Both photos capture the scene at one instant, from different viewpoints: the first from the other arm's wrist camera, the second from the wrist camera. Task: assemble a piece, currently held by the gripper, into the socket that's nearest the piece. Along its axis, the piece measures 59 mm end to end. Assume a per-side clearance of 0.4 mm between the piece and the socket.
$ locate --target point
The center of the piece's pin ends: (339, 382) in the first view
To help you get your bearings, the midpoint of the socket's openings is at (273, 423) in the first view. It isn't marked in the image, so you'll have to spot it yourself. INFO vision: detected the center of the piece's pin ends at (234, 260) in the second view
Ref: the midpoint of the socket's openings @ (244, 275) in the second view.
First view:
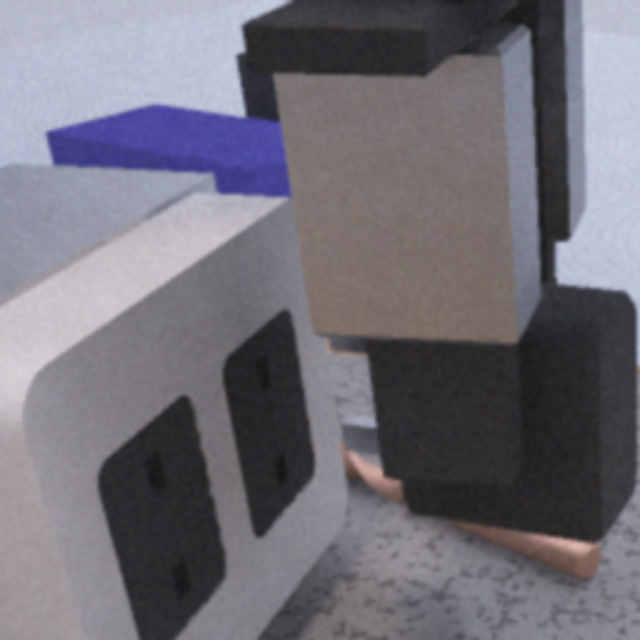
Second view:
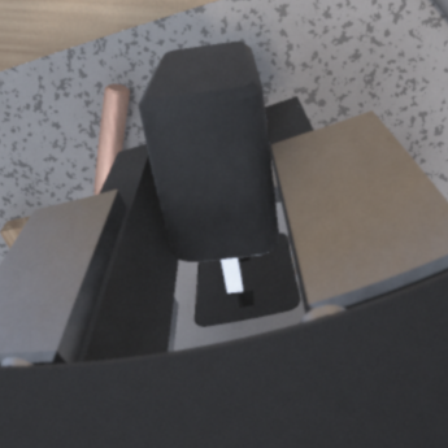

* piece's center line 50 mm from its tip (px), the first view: (573, 415)
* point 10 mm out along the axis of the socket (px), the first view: (318, 427)
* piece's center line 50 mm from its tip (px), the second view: (207, 100)
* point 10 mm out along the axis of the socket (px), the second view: (237, 253)
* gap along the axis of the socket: 16.2 mm
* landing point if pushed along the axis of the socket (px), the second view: (246, 297)
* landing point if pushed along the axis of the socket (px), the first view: (264, 376)

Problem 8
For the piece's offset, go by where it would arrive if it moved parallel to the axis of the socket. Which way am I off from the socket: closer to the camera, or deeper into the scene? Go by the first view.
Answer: Closer to the camera.

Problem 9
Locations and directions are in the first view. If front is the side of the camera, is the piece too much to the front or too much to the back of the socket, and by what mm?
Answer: Too much to the front, 5.0 mm.

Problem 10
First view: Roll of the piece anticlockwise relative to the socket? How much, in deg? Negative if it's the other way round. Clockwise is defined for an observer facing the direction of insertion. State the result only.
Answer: 0

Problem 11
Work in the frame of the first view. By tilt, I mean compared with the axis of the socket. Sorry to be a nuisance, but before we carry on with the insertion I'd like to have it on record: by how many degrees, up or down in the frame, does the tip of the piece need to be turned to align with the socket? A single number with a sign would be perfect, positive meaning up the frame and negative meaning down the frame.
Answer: -3°

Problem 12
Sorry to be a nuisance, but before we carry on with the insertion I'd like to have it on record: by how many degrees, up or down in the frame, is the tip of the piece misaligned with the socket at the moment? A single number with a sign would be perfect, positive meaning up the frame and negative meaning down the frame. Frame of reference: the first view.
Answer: +3°

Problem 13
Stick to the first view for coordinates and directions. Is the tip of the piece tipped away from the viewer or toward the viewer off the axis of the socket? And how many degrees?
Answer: away, 6°

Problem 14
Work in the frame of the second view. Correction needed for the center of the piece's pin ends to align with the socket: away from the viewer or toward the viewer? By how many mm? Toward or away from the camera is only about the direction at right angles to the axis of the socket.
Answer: away, 10.5 mm

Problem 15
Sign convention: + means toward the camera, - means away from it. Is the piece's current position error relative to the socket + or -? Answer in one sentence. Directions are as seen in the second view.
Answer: The error is +.
